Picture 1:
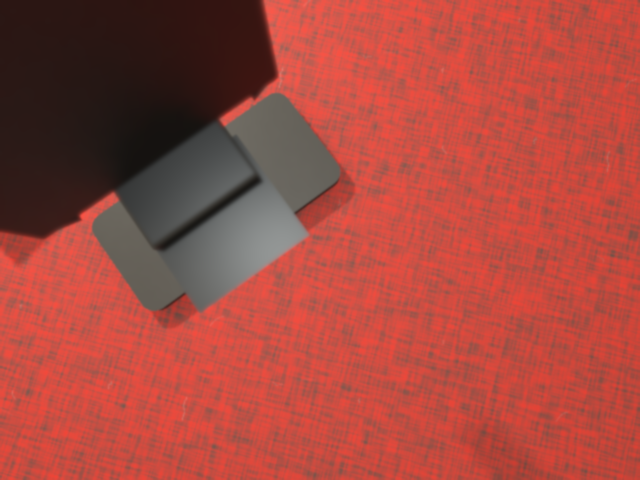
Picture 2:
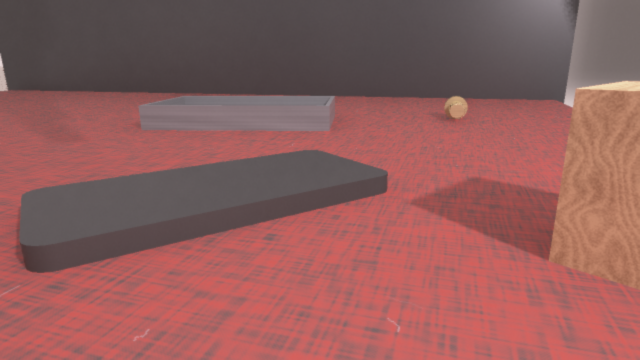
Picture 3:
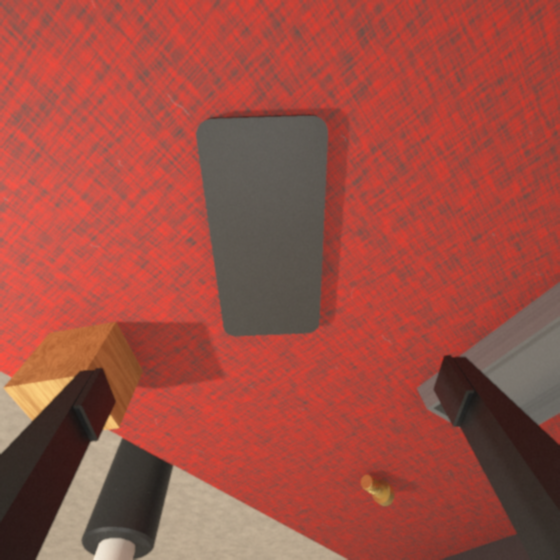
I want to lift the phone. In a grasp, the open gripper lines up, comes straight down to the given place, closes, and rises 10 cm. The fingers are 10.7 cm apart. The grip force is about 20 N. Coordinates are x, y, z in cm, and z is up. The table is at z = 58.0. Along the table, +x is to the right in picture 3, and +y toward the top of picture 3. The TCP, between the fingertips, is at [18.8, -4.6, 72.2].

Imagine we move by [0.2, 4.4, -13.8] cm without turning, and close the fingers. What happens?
It's held firmly, and lifts cleanly.

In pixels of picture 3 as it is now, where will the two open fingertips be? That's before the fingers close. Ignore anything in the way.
[184, 156] and [359, 152]
